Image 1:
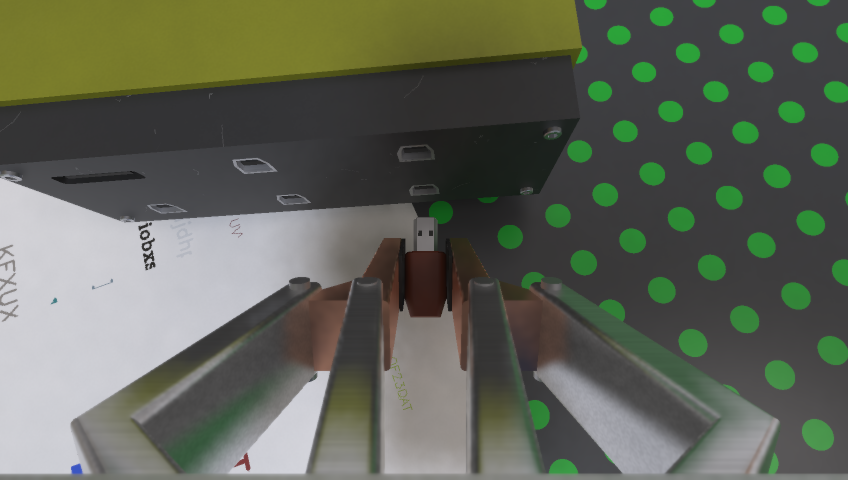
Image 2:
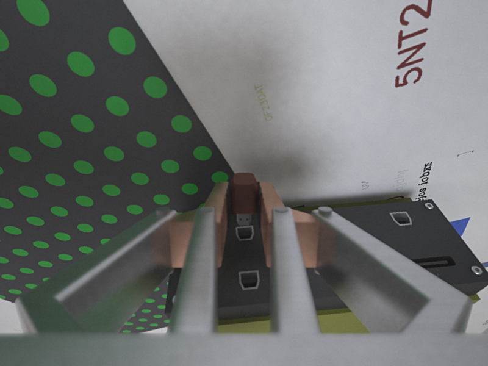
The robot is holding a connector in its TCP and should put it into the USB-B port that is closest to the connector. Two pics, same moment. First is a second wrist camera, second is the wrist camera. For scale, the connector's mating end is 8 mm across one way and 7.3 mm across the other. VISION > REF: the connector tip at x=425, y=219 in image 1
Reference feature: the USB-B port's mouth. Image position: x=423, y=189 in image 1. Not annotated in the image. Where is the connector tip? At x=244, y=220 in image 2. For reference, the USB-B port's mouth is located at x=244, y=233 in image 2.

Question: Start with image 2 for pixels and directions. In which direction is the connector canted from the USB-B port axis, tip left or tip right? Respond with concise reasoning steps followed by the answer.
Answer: Tip at x=244, y=220
30 mm back along its center line: x=244, y=182
If it were straight, that would be at x=241, y=182
The difference has a component of 2.9 px right
At about 2.1 px/mm, that's 2.9 / 2.1 = 1.4 mm
Its back end leans asin(1.4 / 30) = 3° that way, so its tip points left
So: Left
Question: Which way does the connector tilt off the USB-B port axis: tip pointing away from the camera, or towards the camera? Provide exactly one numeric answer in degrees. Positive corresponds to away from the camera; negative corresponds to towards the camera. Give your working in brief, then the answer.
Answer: If it were straight, the connector would be seen about 37° from end-on
It's seen about 37° from end-on
Its back end leans 37 - 37 = 0°
So: 0
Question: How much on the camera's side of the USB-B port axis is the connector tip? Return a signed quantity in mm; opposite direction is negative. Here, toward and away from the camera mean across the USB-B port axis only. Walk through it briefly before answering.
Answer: Image 2: tip at x=244, y=220, USB-B port at x=244, y=233
Image 1: tip at x=425, y=219, USB-B port at x=423, y=189
Let g be the gap along the axis, d the offset away from image 2's camera, and s the offset to the right in image 2
s ≈ 0.0 mm
In image 2 it looks 7.0 mm out along the axis: 0.56 g + 0.83 d = 7.0
In image 1 it looks 10.1 mm out along the axis: 0.93 g + 0.36 d + 0.02 s = 10.1
Solving: g = 10.3 mm, d = 1.5 mm
So: -1.5
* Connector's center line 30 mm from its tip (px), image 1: x=425, y=309
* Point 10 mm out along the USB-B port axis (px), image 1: x=425, y=217
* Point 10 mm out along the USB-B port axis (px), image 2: x=244, y=222
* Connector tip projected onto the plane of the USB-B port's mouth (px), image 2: x=244, y=230
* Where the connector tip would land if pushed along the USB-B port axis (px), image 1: x=424, y=191
